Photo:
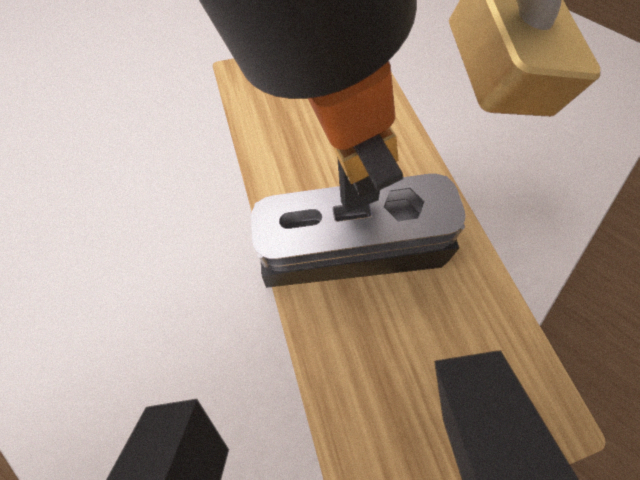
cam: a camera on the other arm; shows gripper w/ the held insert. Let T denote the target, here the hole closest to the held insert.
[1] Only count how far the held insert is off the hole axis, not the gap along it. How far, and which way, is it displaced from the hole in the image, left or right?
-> 5.2 mm right
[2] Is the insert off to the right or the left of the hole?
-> It's off to the right.
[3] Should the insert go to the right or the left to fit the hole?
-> It should go to the left.
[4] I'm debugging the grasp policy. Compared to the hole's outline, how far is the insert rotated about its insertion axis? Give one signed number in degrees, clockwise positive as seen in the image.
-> -13°
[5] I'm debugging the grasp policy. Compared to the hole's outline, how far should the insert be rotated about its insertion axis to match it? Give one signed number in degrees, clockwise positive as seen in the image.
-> 13°
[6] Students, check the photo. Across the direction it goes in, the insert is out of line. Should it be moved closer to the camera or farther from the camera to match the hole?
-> Closer
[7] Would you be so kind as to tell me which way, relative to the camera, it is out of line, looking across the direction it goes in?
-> Away from the camera
